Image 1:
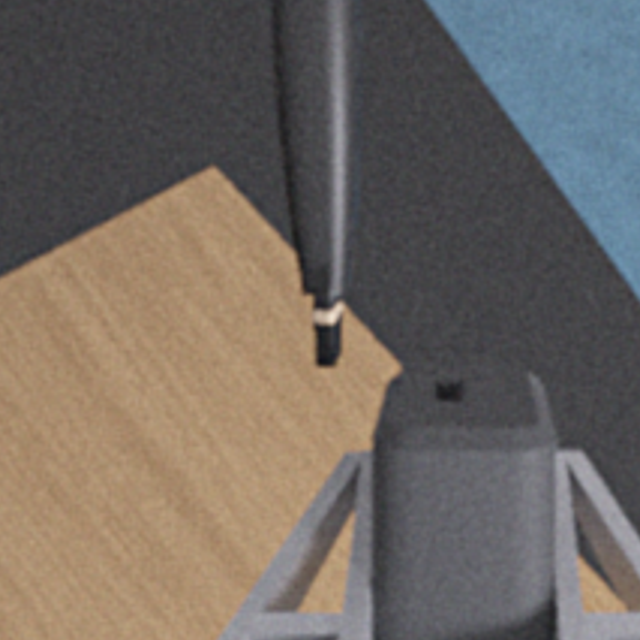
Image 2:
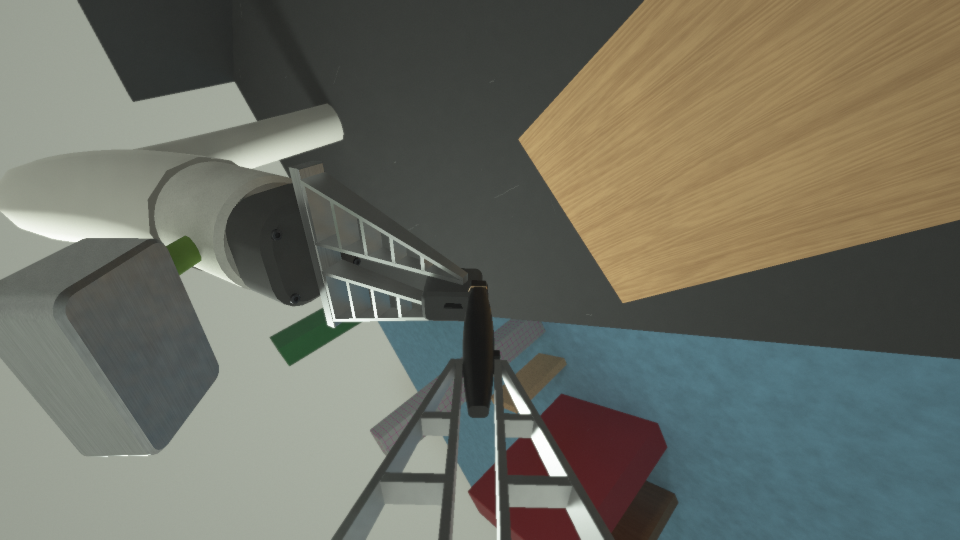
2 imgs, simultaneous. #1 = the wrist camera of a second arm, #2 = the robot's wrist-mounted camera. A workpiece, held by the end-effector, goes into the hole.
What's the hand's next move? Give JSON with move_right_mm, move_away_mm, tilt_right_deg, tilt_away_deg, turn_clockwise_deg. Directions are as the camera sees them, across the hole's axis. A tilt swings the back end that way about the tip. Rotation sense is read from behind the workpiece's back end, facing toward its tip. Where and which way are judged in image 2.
{"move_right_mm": -9.0, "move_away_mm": 12.0, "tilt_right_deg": -1, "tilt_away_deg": 2, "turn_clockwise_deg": 0}
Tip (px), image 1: (328, 360)
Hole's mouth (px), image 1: (447, 390)
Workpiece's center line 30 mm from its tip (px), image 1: (318, 39)
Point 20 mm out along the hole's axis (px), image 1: (449, 155)
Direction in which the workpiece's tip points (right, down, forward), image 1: [0.03, 1.00, 0.05]
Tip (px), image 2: (478, 282)
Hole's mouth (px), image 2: (453, 305)
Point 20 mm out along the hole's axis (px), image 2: (448, 340)
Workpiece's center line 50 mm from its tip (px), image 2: (478, 381)
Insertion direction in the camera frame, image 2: [0.01, -0.51, 0.86]
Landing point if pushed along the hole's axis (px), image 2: (478, 282)
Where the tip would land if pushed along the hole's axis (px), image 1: (328, 363)
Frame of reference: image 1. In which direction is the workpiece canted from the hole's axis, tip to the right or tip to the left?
Right
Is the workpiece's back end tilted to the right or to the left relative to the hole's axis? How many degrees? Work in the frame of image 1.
Left, 1.9°
